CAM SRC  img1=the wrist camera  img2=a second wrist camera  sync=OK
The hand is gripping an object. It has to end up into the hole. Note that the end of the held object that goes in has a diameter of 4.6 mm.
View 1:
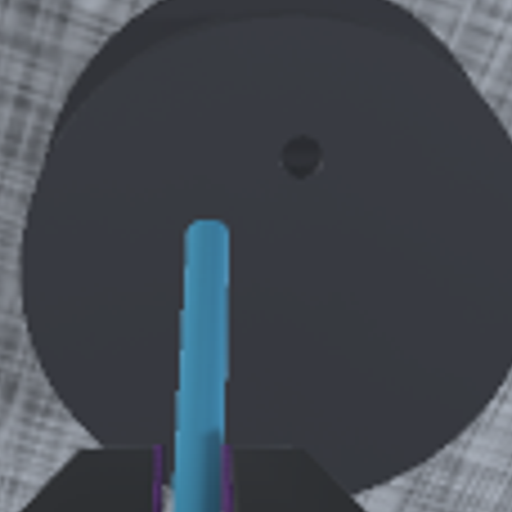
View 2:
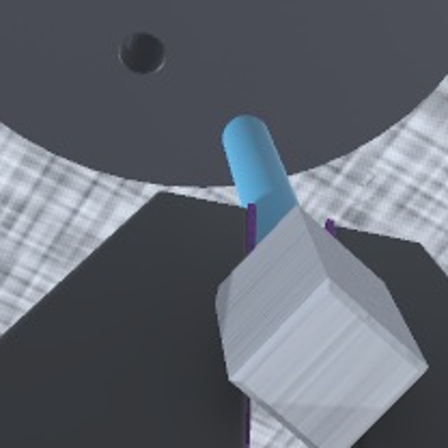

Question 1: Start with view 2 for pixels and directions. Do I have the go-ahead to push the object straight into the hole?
No. Tilt the object's back end 3.7 degrees left and 19.1 degrees to the far side, pivoting on its tip. Shift the object 11.5 mm left and 1.8 mm to the far side. Then slide it straight in.
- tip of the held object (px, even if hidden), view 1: (208, 233)
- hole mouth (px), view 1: (301, 157)
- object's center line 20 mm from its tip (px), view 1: (202, 365)
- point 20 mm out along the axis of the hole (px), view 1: (315, 215)
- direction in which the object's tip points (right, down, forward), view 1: [0.03, -0.78, 0.62]
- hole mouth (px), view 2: (142, 54)
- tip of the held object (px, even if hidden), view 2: (245, 137)
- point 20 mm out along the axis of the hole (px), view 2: (125, 152)
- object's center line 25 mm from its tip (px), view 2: (268, 202)
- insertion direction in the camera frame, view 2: [0.01, -0.59, 0.81]
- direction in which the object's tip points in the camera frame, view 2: [-0.10, -0.30, 0.95]
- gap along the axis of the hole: 17.5 mm
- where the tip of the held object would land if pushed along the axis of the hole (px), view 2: (250, 52)
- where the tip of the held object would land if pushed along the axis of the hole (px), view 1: (206, 181)
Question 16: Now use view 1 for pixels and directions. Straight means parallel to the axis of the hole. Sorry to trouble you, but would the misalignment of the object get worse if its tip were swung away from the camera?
No
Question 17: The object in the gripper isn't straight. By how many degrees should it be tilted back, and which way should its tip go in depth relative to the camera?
18.9°, tip away from the camera
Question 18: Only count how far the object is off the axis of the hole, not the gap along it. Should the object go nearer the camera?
Yes
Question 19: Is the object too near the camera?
No
